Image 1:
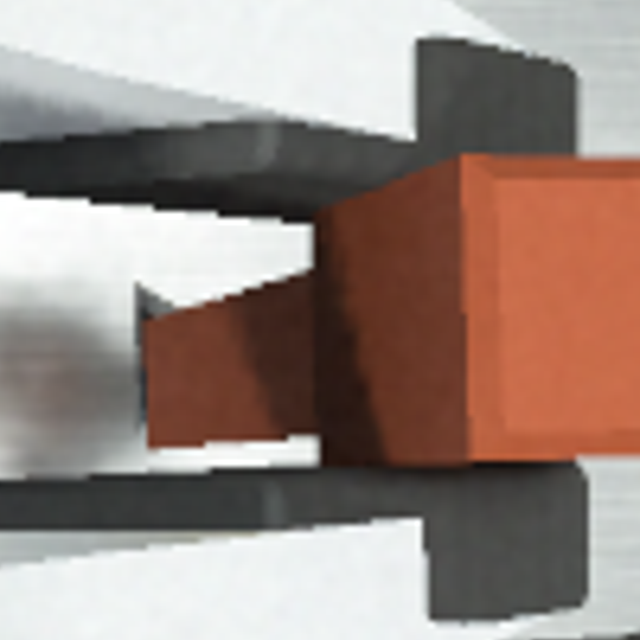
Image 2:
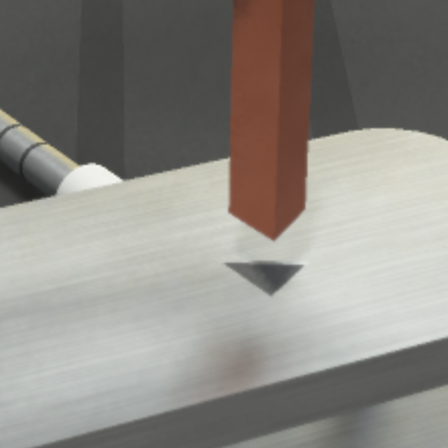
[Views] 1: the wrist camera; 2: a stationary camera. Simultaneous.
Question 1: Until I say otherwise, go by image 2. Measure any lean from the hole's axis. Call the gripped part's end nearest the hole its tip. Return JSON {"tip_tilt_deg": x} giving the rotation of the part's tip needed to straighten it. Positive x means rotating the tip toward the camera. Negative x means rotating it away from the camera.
{"tip_tilt_deg": 2}
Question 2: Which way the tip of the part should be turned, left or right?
It should be turned to the left.
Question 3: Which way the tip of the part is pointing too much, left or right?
It points too much to the right.
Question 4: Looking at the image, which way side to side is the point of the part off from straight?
Right
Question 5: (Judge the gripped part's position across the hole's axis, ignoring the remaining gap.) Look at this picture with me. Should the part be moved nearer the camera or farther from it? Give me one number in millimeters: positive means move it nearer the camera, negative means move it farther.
-2.9 mm
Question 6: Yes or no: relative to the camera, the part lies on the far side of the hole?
No
